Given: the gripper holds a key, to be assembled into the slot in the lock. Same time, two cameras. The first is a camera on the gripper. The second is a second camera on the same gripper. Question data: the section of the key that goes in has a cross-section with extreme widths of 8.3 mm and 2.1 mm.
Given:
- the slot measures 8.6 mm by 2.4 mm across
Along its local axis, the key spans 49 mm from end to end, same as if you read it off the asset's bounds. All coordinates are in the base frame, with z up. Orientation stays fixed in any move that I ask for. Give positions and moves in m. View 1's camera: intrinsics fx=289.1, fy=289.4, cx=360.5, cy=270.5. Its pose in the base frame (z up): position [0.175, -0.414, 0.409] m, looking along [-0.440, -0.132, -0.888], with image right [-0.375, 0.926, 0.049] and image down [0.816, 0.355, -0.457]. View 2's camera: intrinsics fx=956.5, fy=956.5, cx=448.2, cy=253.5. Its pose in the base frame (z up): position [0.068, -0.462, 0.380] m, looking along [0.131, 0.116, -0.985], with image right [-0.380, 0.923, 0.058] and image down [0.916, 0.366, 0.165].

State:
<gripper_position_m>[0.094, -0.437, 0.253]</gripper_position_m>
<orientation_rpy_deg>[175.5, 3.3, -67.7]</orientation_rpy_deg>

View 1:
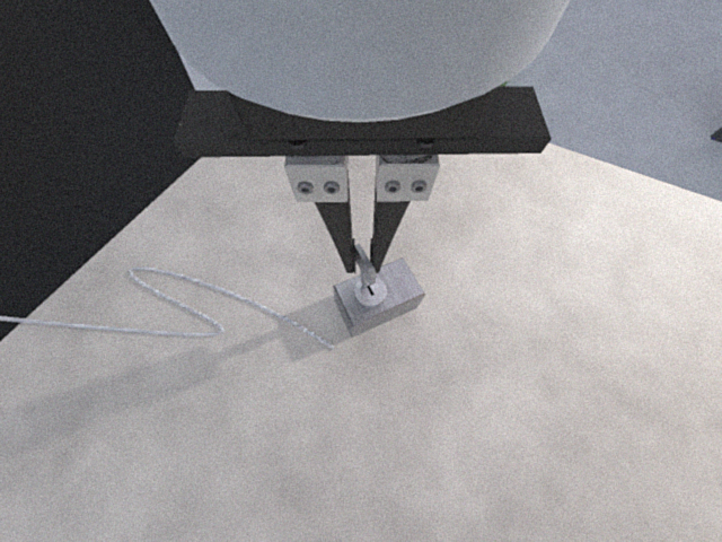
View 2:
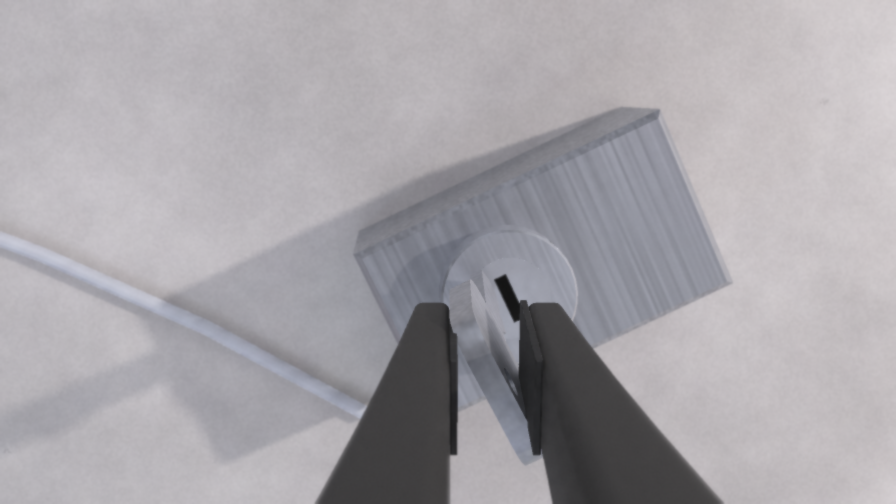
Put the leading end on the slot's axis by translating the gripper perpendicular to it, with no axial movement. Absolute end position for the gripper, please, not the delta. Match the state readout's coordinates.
[0.094, -0.432, 0.253]
